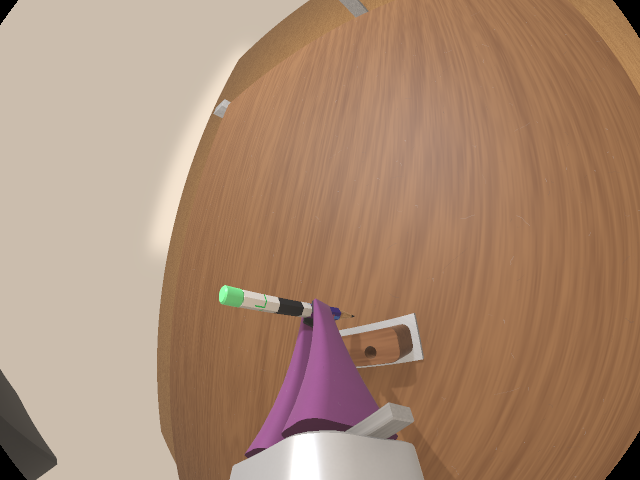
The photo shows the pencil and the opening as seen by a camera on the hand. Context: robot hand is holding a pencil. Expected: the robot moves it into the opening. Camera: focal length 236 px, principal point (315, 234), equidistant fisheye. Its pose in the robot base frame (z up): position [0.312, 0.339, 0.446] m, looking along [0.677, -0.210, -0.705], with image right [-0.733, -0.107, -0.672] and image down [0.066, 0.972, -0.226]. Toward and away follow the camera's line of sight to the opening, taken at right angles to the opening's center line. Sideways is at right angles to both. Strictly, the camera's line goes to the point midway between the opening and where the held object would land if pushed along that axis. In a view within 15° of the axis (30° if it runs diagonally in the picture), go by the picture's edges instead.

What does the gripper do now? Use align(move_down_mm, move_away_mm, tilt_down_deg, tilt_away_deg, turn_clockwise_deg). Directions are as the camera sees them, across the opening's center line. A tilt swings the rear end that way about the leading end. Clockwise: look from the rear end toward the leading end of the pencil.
align(33.4, -7.0, 7, -2, 0)
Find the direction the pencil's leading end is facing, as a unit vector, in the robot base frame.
[-0.08, 0.10, -0.99]
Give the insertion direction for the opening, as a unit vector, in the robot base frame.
[0.00, 0.00, -1.00]
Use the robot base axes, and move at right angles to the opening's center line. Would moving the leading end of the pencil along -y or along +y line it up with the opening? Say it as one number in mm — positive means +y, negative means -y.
28.7
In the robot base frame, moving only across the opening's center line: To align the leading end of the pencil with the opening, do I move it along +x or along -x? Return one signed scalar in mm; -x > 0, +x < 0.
18.4
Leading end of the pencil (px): (354, 316)
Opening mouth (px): (370, 352)
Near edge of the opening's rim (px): (376, 351)
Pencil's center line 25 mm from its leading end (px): (334, 314)
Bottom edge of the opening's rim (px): (371, 358)
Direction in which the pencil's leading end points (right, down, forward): [0.72, 0.32, 0.62]
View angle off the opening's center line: 31°
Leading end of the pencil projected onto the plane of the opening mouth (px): (355, 316)
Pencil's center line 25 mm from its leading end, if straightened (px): (336, 317)
